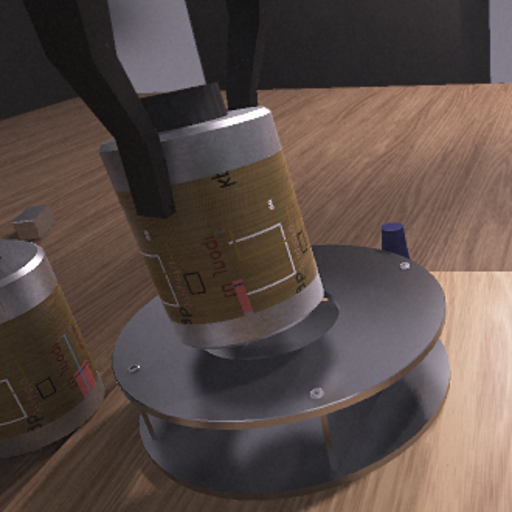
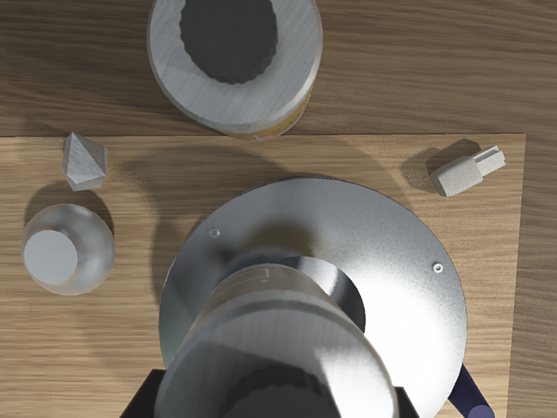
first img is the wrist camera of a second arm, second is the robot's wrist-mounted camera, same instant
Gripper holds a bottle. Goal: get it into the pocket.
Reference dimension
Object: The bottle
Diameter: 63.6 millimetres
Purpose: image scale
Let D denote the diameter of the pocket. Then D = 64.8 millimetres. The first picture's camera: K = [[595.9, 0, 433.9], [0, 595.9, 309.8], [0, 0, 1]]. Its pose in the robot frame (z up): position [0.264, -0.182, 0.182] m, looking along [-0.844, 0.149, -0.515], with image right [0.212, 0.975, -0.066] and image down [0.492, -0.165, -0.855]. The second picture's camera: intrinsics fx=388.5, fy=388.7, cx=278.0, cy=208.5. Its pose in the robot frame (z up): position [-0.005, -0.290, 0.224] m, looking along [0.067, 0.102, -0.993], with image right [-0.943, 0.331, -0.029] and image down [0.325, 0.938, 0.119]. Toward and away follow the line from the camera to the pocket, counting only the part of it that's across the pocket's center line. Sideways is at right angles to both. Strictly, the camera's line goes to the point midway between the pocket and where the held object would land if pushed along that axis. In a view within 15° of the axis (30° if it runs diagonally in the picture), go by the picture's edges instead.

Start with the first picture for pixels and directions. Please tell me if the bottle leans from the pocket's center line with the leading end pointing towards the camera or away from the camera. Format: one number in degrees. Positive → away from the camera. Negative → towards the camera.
-8
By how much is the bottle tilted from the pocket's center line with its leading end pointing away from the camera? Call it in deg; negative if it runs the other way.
-8
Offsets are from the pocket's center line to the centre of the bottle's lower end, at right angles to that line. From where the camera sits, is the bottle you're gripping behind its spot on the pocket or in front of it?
In front
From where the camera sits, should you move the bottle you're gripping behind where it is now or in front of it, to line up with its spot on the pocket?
Behind
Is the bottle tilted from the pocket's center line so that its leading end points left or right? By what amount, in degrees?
Right, 5°
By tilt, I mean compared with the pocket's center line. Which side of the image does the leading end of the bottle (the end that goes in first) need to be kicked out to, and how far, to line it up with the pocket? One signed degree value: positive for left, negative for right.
5°
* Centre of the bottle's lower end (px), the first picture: [253, 314]
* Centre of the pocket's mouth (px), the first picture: [269, 318]
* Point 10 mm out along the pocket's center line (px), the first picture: [264, 300]
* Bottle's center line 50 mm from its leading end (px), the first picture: [213, 203]
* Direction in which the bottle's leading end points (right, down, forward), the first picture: [0.19, 0.89, 0.41]
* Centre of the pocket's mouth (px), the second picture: [299, 321]
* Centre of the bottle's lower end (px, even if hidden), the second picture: [268, 332]
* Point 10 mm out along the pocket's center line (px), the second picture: [300, 329]
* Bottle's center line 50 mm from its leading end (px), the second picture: [273, 377]
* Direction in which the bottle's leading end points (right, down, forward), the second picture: [-0.06, 0.02, 1.00]
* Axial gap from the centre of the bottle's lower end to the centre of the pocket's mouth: 11.5 mm
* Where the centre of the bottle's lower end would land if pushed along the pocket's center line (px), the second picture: [269, 321]
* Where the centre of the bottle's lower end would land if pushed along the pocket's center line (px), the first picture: [258, 336]
